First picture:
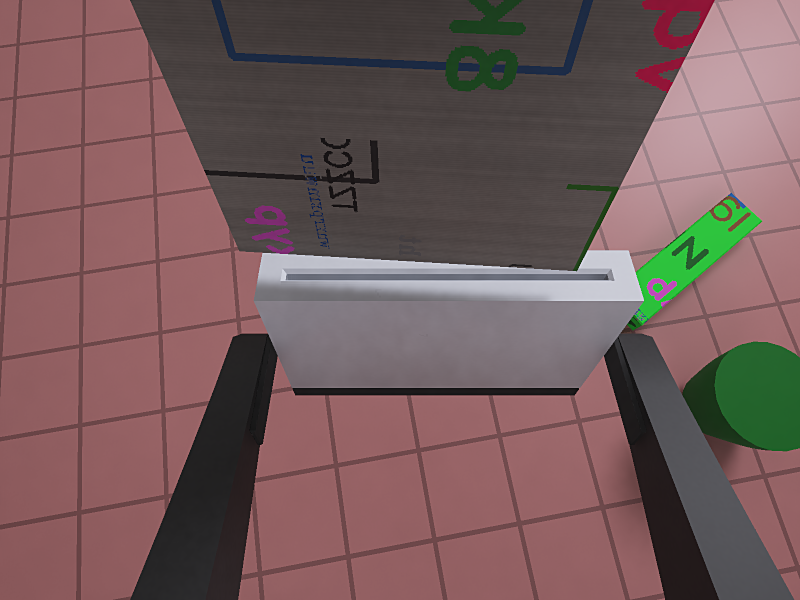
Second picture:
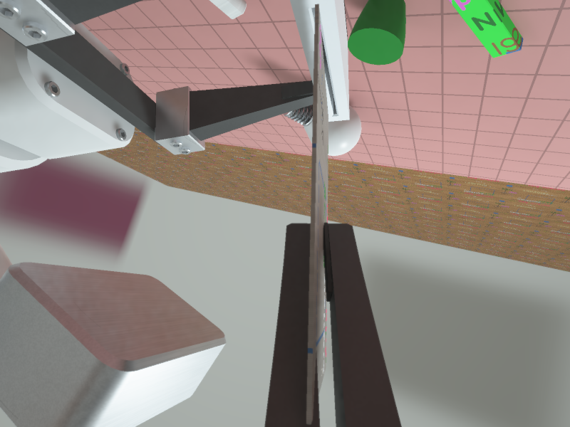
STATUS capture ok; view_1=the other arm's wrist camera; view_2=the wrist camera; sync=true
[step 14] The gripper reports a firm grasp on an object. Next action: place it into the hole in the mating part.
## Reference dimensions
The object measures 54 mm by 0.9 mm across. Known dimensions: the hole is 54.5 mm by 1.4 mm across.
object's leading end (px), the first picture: (406, 259)
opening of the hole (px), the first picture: (447, 274)
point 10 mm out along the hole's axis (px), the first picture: (452, 236)
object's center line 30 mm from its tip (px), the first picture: (409, 97)
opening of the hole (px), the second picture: (327, 74)
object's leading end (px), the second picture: (323, 74)
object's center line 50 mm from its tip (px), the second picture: (321, 241)
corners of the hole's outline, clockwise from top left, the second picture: (312, 12), (317, 12), (336, 114), (333, 114)
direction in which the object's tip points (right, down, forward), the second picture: [0.04, -0.97, 0.22]
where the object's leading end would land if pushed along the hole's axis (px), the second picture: (323, 60)
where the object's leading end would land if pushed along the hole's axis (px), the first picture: (405, 276)
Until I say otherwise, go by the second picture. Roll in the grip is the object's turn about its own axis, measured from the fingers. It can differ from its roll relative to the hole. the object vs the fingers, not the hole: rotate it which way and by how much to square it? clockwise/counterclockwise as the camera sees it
clockwise, 8°
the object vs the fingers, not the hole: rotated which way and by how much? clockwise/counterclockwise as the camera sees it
counterclockwise, 8°
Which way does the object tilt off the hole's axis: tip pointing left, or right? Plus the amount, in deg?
right, 1°
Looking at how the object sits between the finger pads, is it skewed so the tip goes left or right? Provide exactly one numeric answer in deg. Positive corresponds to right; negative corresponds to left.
2
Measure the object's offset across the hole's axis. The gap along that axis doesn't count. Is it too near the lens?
Yes
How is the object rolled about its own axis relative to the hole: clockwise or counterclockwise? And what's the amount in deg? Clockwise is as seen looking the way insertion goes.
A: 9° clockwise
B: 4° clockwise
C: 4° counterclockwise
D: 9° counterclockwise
B
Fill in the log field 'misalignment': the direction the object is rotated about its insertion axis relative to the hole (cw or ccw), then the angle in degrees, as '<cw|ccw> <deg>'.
cw 4
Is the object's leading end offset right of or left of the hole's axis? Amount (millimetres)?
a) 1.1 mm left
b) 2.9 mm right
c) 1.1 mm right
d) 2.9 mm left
a
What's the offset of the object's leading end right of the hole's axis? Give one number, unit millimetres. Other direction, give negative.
-1.1
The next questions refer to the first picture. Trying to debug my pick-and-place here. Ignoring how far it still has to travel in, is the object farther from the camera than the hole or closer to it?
Closer
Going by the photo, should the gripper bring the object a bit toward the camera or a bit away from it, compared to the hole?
A bit away from the camera, 0.9 mm.
